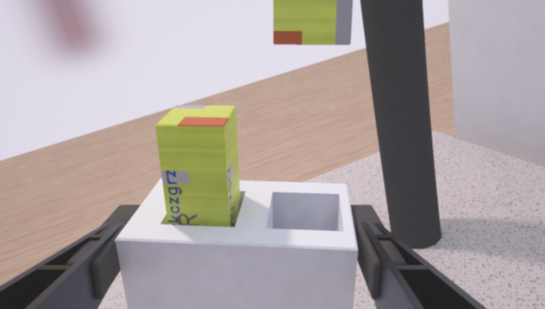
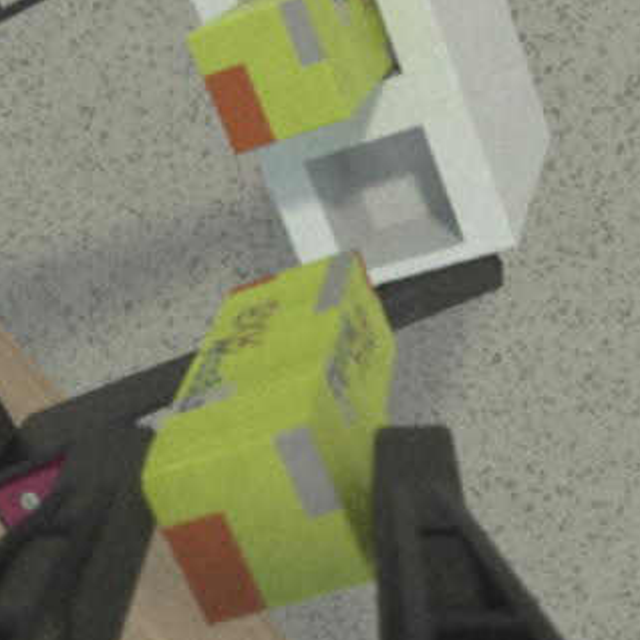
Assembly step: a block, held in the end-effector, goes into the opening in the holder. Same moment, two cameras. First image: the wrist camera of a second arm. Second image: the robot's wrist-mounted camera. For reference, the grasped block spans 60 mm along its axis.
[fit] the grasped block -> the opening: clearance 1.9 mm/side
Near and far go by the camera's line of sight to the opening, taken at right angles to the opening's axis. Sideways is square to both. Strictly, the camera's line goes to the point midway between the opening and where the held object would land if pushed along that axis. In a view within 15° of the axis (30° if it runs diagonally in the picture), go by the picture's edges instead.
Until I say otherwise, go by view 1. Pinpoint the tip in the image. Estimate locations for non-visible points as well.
[311, 44]

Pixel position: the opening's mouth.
[305, 209]

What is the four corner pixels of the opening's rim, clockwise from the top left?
[272, 191], [339, 193], [343, 231], [265, 228]

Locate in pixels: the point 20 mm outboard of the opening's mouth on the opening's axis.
[306, 156]

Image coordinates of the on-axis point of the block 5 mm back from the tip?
[312, 26]

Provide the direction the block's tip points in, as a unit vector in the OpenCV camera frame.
[0.00, 0.97, 0.26]

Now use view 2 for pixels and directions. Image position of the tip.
[318, 326]

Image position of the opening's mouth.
[384, 202]

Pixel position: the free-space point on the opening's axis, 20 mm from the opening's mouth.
[361, 240]

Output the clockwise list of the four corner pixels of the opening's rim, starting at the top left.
[303, 161], [421, 124], [465, 243], [348, 275]

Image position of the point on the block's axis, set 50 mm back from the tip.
[268, 488]

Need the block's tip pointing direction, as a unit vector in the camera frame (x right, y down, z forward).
[0.10, -0.37, 0.92]

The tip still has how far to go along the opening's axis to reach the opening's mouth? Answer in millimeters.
55.7 mm

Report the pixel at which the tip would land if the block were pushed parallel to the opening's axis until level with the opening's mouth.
[389, 205]

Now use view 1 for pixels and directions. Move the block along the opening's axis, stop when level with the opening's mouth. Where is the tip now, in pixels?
[307, 208]

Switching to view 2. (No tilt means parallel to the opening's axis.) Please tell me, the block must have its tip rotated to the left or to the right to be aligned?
To the right.

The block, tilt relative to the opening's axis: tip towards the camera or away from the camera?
away

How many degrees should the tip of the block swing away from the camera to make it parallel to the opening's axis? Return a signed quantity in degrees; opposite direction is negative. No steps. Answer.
-6

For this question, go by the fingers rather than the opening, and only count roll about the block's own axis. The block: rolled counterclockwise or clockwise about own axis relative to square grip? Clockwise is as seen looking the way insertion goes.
counterclockwise

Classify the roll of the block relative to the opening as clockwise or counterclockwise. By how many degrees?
0°

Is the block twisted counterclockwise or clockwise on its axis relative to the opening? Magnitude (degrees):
0°

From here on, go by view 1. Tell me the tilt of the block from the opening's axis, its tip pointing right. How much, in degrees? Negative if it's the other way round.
0

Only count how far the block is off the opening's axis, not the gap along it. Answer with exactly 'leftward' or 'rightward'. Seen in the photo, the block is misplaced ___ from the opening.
rightward

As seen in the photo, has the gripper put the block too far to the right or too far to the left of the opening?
It has put it too far to the right.
